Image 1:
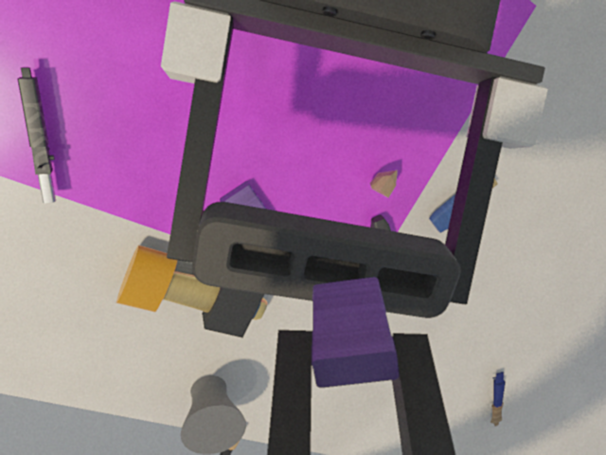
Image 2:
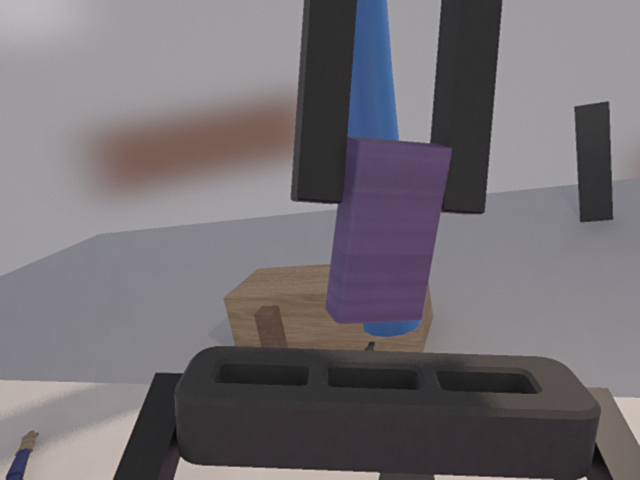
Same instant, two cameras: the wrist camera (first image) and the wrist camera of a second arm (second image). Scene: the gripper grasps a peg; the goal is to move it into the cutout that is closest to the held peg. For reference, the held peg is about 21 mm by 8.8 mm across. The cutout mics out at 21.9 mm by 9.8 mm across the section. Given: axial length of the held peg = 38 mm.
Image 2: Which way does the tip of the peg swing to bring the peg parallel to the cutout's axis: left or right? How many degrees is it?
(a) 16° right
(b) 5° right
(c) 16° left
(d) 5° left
b

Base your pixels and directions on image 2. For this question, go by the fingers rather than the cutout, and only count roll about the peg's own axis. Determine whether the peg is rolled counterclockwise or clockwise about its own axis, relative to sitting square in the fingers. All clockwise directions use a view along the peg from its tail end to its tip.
counterclockwise

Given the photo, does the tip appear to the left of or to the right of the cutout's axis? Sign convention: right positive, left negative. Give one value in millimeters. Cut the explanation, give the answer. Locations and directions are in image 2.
-0.7

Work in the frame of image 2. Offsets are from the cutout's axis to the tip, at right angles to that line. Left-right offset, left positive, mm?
0.7 mm
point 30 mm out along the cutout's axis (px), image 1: [348, 321]
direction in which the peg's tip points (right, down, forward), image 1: [0.02, -0.38, 0.93]
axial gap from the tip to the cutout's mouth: 16.6 mm

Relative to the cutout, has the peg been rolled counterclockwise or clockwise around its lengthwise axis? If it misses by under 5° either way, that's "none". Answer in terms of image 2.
counterclockwise

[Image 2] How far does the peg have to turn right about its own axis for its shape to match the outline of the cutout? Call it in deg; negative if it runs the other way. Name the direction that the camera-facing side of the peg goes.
-21
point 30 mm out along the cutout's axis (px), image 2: [379, 253]
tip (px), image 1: [346, 293]
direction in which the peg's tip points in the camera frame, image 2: [-0.11, 0.96, 0.27]
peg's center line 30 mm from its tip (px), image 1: [353, 350]
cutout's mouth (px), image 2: [373, 375]
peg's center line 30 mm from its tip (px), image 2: [393, 181]

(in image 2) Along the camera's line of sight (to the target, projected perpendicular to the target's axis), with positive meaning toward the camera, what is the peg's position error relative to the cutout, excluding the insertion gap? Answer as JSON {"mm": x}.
{"mm": 2.1}

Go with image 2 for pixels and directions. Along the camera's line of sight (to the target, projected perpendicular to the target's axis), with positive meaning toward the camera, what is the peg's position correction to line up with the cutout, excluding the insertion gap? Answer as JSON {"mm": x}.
{"mm": -2.1}
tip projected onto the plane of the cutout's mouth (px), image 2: [370, 379]
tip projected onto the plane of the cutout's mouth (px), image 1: [339, 268]
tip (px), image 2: [373, 313]
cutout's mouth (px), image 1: [335, 273]

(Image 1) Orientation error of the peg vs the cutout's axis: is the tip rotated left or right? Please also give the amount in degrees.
right, 5°

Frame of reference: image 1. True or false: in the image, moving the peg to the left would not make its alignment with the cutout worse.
True

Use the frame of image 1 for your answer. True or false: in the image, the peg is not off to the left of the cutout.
True
